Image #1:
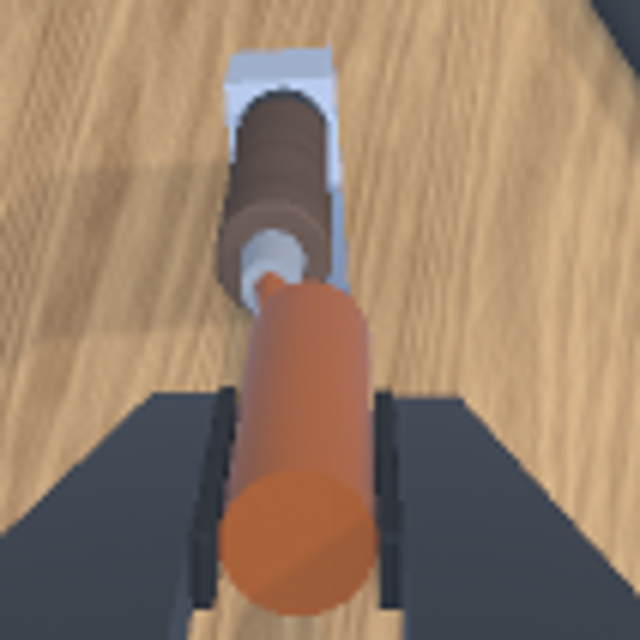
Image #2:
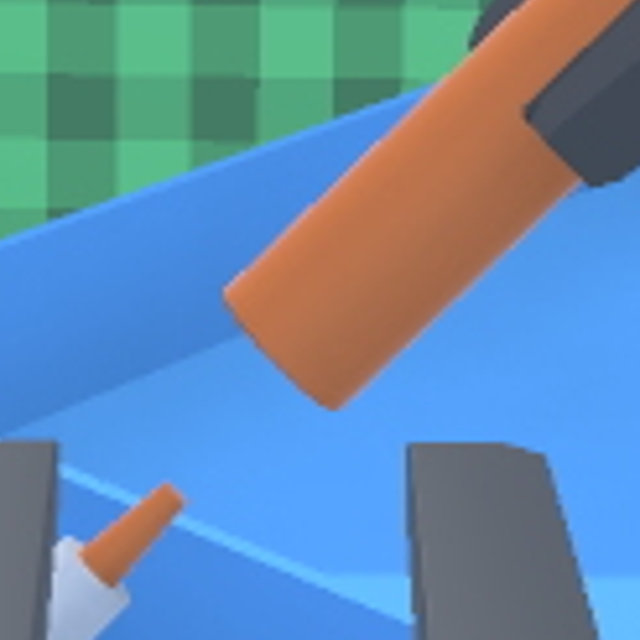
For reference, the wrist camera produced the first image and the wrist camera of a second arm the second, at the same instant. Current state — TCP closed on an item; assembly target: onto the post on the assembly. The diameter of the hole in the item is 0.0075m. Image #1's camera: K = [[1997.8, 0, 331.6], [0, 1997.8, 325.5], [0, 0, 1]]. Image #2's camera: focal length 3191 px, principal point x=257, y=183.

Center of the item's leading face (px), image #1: x=310, y=337
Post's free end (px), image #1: x=269, y=308
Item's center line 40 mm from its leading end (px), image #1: x=300, y=500
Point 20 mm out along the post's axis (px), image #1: x=263, y=371
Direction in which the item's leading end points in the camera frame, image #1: [0.01, -0.29, 0.96]
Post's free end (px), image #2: x=175, y=492
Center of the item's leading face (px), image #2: x=279, y=353
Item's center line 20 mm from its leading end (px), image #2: x=498, y=143
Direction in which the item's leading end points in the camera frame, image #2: [-0.72, 0.69, 0.11]
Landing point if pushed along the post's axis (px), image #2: x=164, y=465
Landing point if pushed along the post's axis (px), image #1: x=310, y=305
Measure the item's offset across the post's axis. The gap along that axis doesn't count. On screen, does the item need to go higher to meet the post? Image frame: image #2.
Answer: No
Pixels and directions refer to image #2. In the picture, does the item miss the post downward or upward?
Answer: It misses upward in the picture.
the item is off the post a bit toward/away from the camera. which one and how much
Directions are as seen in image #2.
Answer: away, 3.7 mm
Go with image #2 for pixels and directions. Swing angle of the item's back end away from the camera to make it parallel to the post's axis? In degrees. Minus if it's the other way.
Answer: 1
